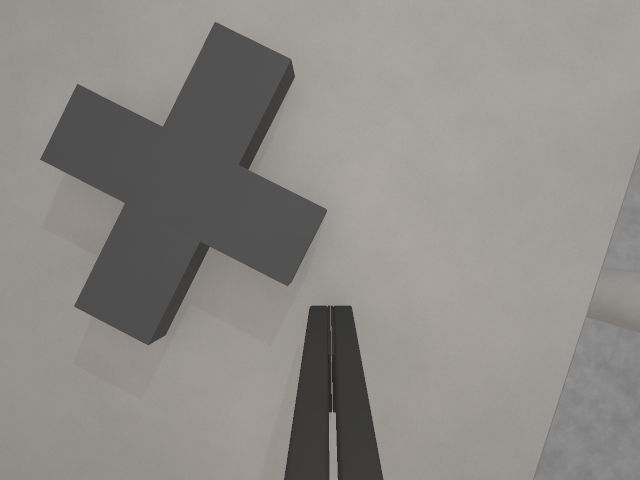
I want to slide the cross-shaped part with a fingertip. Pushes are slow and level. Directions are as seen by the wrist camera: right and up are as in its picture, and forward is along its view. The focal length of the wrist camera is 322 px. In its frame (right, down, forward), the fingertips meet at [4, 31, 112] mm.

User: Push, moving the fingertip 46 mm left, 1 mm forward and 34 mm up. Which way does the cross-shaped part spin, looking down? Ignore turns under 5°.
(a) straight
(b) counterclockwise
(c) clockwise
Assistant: a
